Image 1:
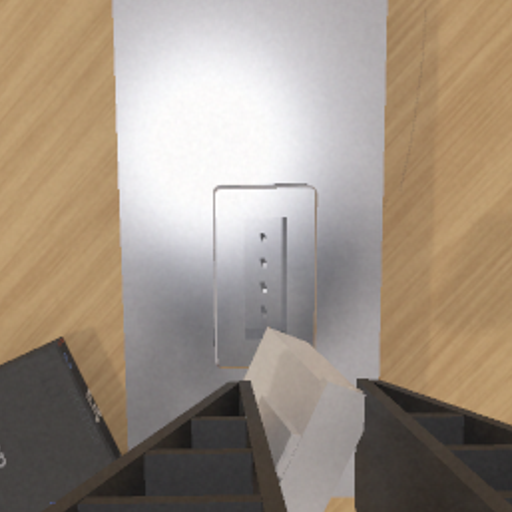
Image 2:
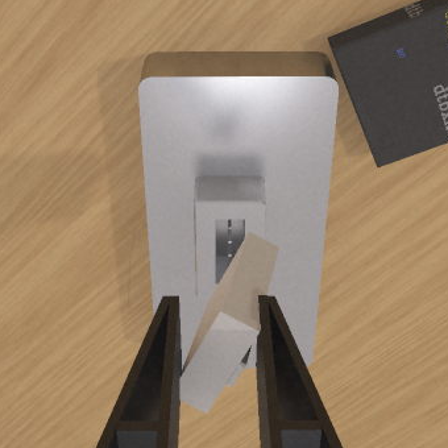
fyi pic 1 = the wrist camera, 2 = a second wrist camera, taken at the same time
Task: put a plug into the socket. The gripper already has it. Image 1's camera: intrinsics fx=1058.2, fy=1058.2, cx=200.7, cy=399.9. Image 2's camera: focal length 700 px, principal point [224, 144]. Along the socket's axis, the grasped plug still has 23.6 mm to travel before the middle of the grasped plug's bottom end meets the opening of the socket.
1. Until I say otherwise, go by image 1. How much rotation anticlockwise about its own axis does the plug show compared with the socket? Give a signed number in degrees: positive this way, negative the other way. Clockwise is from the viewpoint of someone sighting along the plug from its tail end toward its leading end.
-24

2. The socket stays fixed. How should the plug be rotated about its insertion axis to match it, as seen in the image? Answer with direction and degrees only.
counterclockwise 24 degrees

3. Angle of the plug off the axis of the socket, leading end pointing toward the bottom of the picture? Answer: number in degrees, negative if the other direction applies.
-7

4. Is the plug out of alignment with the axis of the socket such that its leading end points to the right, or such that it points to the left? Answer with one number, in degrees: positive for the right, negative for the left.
-13

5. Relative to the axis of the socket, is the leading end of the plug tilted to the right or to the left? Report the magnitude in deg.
13 degrees left

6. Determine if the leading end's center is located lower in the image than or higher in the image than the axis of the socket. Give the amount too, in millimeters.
14.2 mm lower

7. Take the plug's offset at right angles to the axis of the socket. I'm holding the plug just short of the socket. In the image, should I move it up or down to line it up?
up

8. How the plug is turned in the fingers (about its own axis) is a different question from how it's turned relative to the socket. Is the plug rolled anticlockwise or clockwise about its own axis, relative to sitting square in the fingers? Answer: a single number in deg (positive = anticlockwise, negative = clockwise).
-25
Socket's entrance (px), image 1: [265, 279]
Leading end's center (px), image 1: [259, 395]
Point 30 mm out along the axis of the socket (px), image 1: [276, 305]
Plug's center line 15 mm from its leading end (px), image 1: [288, 432]
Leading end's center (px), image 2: [242, 274]
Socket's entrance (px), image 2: [229, 252]
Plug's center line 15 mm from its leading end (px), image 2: [227, 320]
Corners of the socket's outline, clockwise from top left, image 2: [215, 219], [245, 219], [243, 284], [215, 284]
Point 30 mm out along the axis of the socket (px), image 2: [232, 347]
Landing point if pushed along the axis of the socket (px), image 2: [239, 205]
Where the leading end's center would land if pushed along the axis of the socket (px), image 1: [252, 363]
